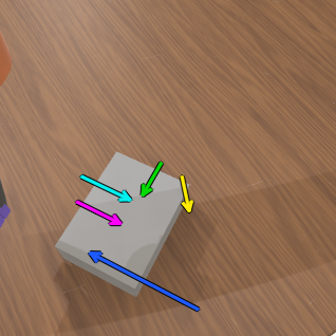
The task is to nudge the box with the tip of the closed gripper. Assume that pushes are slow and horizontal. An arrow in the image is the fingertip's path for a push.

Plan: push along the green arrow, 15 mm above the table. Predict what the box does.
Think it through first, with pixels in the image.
The push goes from [161, 163] to [142, 194].
In the image, it goes mostly down.
The center of mass is at [126, 222].
The push's line passes through the center of mass.
Pushing down, through the center of mass, slides it with almost no turn.
Answer: It slides along with almost no turn.
